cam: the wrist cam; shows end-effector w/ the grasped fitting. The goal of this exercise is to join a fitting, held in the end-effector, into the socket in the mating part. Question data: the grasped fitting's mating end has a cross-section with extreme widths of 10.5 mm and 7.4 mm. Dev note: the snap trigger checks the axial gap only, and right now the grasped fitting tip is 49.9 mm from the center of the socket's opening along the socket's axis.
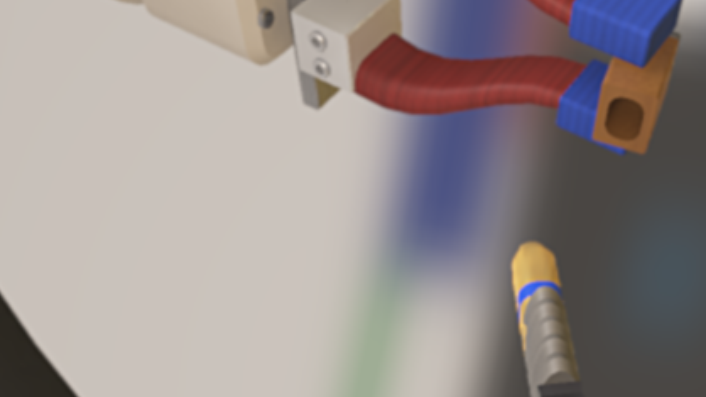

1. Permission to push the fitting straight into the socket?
Not yet. Swing the fitting's rear end 21° left and 13° to the far side, pivoting on its leading end. Roll it 7° clockwise, as seen from its rear end. Shift the fitting 7.2 mm right and 5.4 mm to the far side. Then slide it straight in.
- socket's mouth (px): (624, 119)
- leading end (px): (531, 255)
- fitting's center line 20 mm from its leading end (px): (545, 333)
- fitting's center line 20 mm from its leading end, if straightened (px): (496, 340)
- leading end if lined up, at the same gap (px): (560, 288)
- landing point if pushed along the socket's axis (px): (600, 86)
